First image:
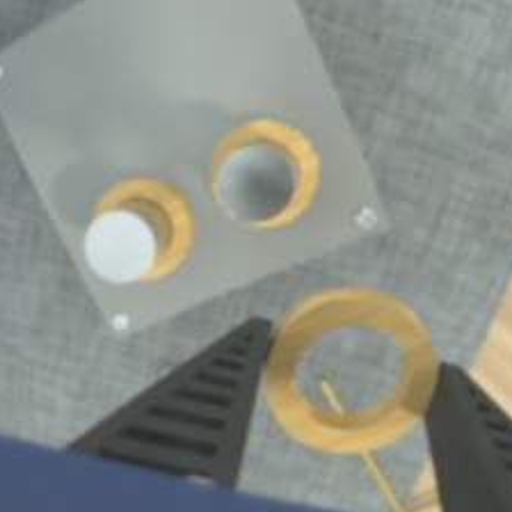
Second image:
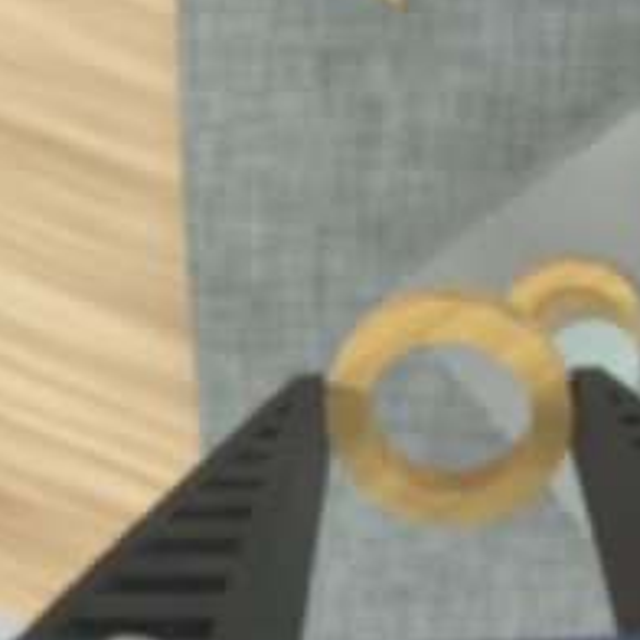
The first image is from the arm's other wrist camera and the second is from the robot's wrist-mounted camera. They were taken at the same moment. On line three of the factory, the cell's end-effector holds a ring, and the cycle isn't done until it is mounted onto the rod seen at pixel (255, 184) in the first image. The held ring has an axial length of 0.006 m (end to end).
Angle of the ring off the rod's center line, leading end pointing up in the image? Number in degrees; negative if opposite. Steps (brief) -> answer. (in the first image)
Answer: Leading end at x=348, y=365
10 mm back along its center line: x=356, y=392
If it were straight, that would be at x=349, y=391
The difference has a component of 1.1 px down in the image
At about 5.56 px/mm, that's 1.1 / 5.56 = 0.2 mm
Its rear end leans asin(0.2 / 10) = 1° that way, so its leading end points up in the image
Answer: 1
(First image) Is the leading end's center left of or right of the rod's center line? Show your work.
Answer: Leading end at x=348, y=365, rod at x=255, y=184
Gap along the axis ≈ 52.1 mm
Pushed straight on, it lands at x=343, y=279
Its miss has a component of 87.4 px right
Scale that way ≈ 4.11 px/mm
Offset = 87.4 / 4.11 = 21.3 mm
Answer: Right
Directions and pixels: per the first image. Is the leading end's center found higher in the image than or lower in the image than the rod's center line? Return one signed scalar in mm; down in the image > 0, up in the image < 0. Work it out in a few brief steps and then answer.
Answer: Leading end at x=348, y=365, rod at x=255, y=184
Gap along the axis ≈ 52.1 mm
Pushed straight on, it lands at x=343, y=279
Its miss has a component of 95.3 px down in the image
Scale that way ≈ 3.96 px/mm
Offset = 95.3 / 3.96 = 24.1 mm
Answer: 24.1
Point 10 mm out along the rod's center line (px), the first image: x=250, y=190
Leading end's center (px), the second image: x=450, y=399
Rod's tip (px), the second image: x=589, y=368
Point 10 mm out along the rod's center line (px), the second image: x=599, y=390
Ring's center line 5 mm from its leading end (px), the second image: x=447, y=416
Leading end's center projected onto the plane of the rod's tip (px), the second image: x=442, y=275
